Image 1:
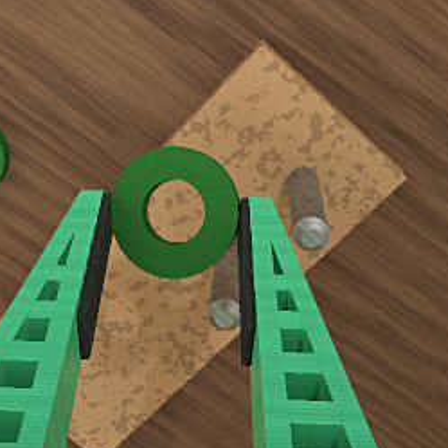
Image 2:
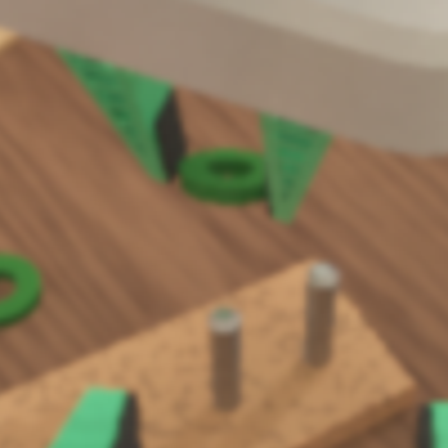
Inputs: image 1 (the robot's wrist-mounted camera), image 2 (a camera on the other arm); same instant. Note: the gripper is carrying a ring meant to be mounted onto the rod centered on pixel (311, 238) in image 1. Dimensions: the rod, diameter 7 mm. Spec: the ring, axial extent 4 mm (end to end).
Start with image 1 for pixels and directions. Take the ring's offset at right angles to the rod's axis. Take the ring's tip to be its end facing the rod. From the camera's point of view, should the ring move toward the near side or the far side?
Toward the far side.
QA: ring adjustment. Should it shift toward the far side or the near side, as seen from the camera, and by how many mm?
Far side, 7.5 mm
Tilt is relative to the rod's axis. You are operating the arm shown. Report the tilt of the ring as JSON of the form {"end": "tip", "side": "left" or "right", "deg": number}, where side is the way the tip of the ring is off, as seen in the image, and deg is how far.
{"end": "tip", "side": "right", "deg": 5}
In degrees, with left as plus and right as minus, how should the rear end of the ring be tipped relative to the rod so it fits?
-5°
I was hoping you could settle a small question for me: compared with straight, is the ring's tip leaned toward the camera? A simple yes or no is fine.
No
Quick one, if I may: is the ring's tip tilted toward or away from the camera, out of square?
Away
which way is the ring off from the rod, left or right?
left
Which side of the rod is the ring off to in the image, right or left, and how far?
Left, 24.1 mm
